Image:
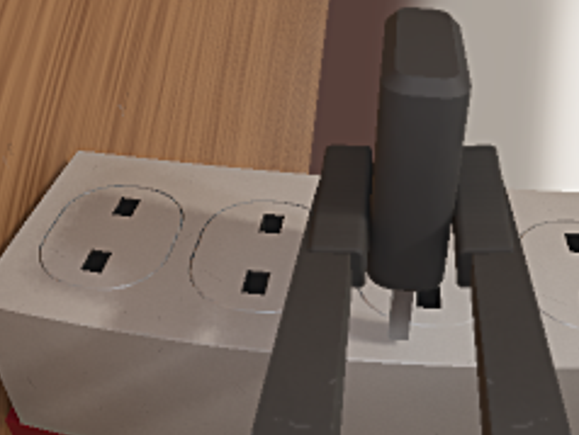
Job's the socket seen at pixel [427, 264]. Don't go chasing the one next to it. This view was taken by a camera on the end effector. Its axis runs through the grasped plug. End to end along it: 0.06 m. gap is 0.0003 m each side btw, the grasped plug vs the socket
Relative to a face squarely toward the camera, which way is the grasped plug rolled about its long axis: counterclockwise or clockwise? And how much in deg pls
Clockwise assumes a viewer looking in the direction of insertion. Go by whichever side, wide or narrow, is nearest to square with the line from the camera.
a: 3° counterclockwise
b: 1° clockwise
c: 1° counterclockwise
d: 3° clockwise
a
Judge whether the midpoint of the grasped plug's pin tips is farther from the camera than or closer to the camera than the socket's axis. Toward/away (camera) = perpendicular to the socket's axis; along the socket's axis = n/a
Closer
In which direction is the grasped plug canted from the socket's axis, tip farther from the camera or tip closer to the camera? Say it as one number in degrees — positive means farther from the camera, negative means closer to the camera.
0
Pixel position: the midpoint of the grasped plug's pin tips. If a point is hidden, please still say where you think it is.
(398, 295)
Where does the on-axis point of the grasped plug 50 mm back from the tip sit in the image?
(420, 89)
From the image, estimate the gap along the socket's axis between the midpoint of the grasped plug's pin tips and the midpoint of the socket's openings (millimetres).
1.4 mm
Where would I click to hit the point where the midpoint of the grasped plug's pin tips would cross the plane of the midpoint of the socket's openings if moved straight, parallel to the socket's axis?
(398, 299)
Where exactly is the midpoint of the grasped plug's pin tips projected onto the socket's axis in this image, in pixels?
(428, 259)
